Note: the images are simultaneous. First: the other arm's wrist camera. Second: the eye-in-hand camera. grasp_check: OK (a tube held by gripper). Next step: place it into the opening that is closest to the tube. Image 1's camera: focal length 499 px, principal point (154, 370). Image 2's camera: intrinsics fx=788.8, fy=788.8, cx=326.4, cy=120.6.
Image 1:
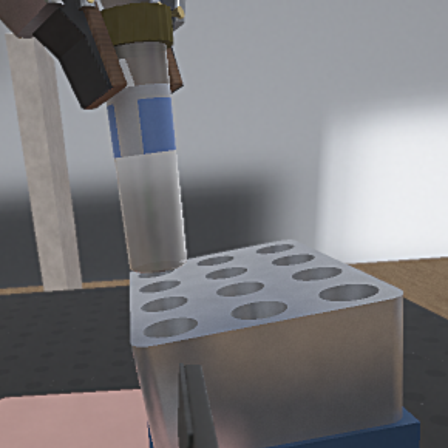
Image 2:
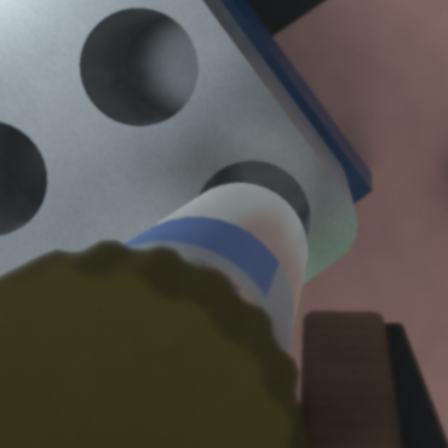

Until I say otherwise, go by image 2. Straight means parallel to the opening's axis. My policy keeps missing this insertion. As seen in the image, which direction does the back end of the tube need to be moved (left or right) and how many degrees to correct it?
Right, 2 degrees
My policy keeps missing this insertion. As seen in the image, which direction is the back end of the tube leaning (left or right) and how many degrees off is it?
Left, 2 degrees
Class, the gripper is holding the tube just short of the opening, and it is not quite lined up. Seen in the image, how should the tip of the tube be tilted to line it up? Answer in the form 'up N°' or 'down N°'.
up 3°
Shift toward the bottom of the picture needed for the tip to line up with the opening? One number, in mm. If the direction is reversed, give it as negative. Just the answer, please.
-0.2
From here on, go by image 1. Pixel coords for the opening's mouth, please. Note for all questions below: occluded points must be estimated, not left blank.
(170, 327)
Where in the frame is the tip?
(158, 266)
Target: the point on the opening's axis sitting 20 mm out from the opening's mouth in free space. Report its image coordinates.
(162, 285)
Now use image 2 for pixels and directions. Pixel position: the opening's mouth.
(252, 218)
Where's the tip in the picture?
(240, 249)
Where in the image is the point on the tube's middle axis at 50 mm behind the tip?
(189, 324)
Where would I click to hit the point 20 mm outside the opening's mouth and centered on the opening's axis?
(244, 238)
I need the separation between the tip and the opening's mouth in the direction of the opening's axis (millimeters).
28.3 mm
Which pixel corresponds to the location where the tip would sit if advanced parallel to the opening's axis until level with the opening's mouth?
(252, 219)
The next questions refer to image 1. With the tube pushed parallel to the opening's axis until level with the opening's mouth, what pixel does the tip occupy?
(169, 327)
